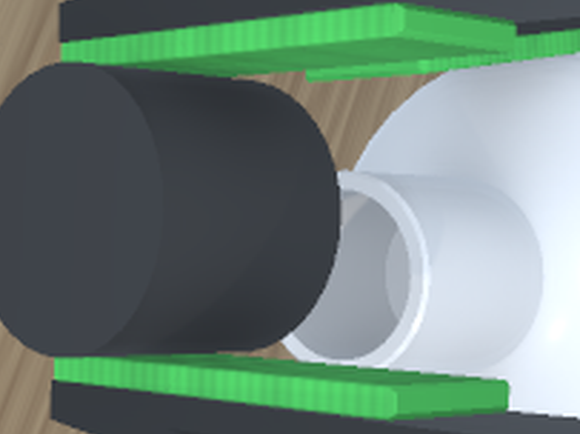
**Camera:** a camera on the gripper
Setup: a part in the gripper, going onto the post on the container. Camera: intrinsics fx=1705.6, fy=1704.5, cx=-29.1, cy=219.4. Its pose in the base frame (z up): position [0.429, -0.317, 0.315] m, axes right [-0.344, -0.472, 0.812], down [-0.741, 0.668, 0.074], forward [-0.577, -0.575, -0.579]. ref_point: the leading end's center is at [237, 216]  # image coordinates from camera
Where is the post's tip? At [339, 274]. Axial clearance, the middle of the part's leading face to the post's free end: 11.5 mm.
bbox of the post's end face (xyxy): [259, 171, 426, 379]
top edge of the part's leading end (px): [240, 80]
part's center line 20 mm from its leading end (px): [69, 210]
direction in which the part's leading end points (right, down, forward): [0.80, 0.02, 0.61]
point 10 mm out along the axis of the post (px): [268, 274]
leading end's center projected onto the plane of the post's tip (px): [319, 219]
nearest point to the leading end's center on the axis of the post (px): [257, 274]
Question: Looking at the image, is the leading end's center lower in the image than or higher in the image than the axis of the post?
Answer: higher
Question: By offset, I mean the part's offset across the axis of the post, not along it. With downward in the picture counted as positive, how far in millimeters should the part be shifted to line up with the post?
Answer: +5.2 mm
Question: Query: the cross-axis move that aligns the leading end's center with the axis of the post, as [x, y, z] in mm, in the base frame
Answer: [-3.2, 3.9, 2.7]
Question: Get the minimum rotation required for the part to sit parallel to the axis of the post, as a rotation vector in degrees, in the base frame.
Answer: [2, -1, 0]
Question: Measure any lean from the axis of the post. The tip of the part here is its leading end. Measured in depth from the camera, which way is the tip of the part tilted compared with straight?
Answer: Toward the camera
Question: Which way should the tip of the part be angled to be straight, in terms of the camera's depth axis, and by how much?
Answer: Away from the camera, 2°
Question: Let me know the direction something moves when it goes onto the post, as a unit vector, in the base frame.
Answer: [-0.65, -0.71, 0.26]
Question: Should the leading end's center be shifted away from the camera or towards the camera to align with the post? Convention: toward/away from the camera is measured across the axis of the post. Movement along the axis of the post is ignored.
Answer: towards
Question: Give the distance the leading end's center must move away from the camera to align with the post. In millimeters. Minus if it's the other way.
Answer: -2.5
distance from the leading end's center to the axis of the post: 5.7 mm
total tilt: 2°
